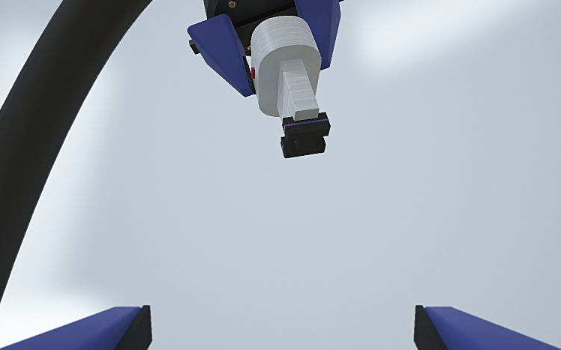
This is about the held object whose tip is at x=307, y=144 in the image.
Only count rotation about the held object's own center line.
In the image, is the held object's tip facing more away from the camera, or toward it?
toward
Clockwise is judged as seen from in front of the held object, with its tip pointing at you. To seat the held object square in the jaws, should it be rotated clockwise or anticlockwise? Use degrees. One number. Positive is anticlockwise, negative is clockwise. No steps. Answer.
18
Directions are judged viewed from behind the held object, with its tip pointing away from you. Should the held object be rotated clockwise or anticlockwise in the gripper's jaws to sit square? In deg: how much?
clockwise, 18°
